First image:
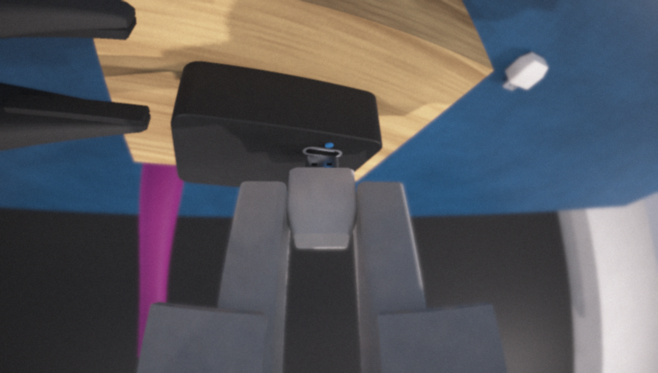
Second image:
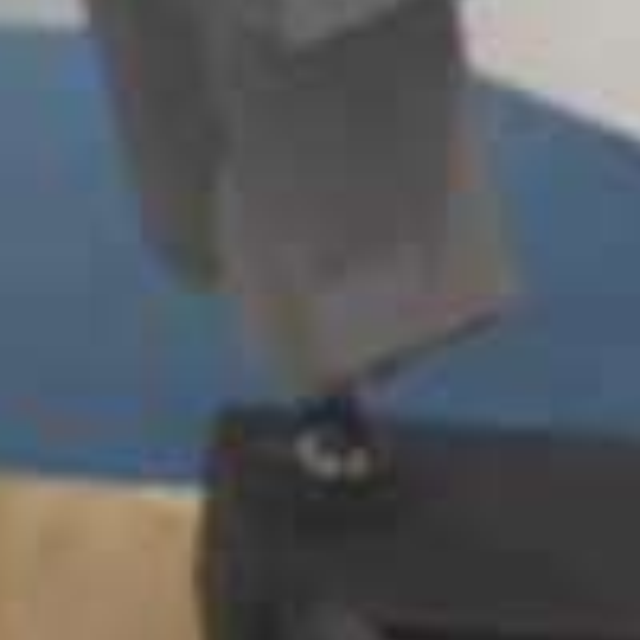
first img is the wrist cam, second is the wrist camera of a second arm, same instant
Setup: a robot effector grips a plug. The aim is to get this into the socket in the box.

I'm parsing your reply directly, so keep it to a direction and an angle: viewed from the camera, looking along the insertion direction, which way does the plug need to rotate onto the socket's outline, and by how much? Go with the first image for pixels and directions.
clockwise 20°
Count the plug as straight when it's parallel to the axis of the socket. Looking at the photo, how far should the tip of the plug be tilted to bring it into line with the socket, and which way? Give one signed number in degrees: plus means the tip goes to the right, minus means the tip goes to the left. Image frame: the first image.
-2°
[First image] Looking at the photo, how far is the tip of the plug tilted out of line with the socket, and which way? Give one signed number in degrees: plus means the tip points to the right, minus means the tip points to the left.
2°
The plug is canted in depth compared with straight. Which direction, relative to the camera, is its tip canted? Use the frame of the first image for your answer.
Away from the camera
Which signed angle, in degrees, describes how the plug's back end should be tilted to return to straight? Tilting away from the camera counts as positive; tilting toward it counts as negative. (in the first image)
+22°
